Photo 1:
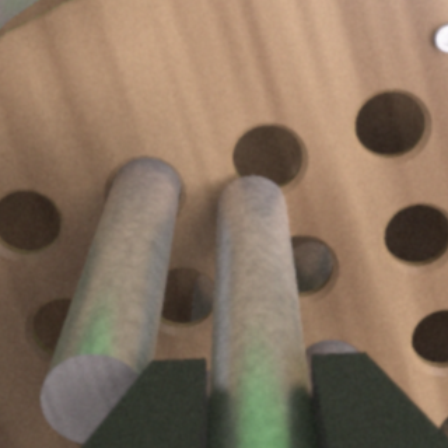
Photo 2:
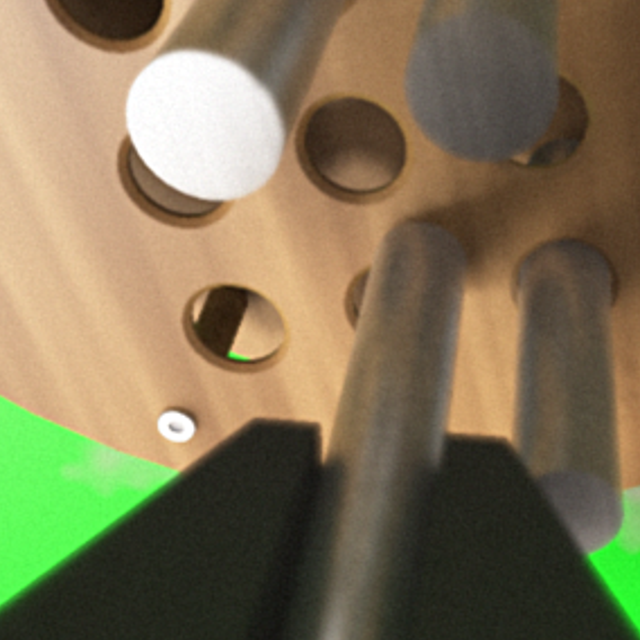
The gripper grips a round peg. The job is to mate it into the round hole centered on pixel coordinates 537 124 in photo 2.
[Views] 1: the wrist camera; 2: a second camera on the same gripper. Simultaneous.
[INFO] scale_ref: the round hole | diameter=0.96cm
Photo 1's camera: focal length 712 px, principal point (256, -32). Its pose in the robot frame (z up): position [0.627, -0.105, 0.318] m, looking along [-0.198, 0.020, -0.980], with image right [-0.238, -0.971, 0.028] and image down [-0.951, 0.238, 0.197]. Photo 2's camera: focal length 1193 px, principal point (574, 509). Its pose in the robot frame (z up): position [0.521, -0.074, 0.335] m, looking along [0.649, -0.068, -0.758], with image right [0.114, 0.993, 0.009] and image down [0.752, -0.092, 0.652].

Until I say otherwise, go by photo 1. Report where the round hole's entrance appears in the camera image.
(181, 301)

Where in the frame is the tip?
(251, 207)

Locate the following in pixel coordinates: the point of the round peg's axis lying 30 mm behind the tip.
(258, 375)

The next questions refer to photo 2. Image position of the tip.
(421, 264)

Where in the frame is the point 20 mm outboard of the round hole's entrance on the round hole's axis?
(533, 226)

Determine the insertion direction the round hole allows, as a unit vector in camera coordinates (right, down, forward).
[-0.01, -0.65, 0.76]

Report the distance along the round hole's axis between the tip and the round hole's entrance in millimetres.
1.3 mm

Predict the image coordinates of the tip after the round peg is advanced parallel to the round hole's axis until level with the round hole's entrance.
(422, 257)

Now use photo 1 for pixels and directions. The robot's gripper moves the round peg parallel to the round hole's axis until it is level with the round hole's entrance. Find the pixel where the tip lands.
(251, 202)

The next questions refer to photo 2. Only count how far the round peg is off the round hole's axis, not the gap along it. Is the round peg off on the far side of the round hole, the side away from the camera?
Yes

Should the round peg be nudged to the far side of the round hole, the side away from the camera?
No

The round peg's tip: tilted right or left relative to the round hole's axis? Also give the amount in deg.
0.0°

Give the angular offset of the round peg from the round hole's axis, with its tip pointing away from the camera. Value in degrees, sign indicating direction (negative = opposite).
0.0

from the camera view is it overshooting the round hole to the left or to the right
to the left

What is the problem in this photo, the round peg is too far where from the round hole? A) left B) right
A
